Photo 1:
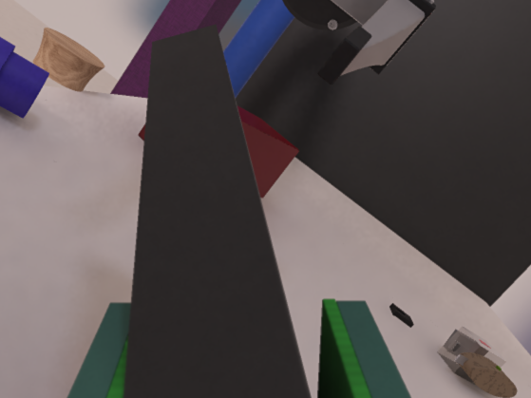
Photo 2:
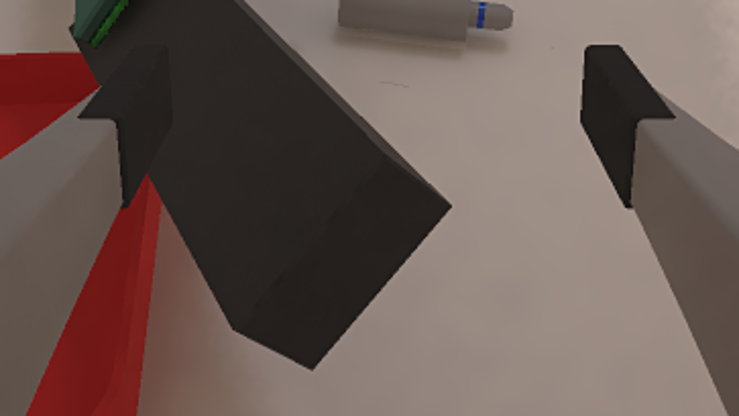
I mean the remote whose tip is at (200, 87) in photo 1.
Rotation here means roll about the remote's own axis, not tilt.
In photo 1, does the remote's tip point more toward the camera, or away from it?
away
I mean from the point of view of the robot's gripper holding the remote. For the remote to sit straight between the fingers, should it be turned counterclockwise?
no
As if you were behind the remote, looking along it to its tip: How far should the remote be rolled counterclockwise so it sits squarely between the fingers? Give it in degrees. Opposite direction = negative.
-13
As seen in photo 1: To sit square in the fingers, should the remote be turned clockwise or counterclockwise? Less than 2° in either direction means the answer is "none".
clockwise
